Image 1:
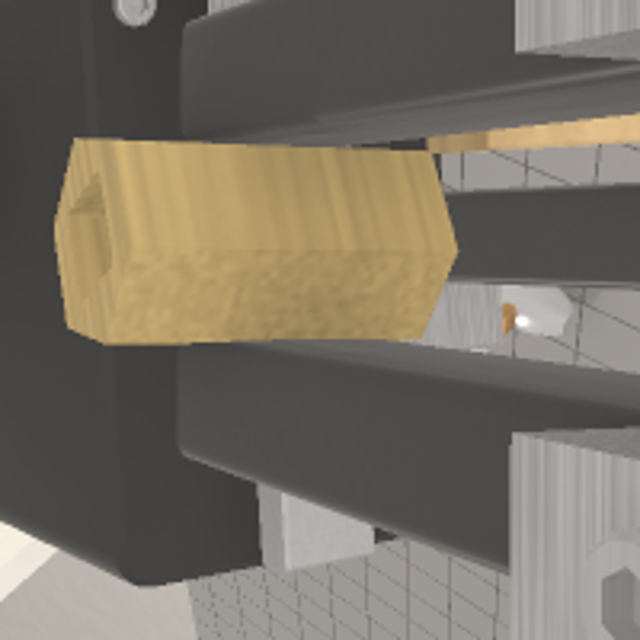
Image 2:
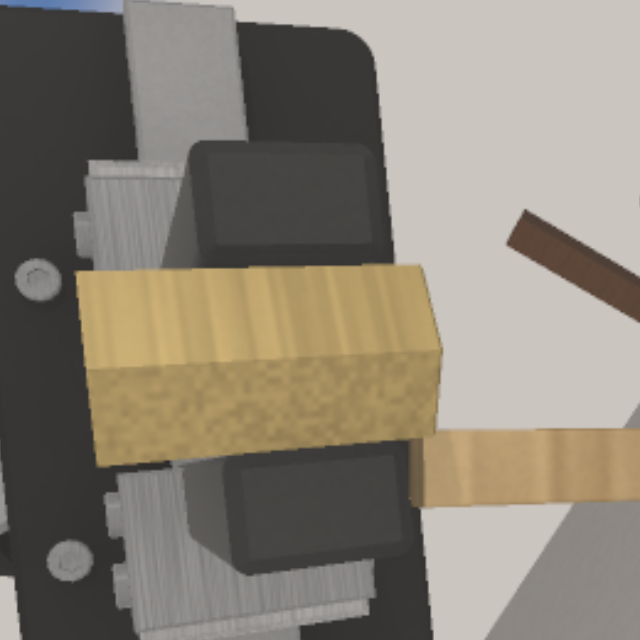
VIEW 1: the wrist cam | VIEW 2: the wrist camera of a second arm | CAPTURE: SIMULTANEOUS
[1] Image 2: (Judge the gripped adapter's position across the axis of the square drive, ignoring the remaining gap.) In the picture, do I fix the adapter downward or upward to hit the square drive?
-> Fix it downward in the picture.
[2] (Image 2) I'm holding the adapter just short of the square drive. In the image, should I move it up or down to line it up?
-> down
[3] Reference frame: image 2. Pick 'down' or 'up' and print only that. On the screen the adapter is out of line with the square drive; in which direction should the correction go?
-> down
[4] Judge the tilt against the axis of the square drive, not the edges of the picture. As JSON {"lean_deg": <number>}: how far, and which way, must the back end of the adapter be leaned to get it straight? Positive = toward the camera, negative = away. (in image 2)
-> {"lean_deg": -4}
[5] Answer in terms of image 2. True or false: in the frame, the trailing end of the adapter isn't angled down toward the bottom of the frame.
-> False
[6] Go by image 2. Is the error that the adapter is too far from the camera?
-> No
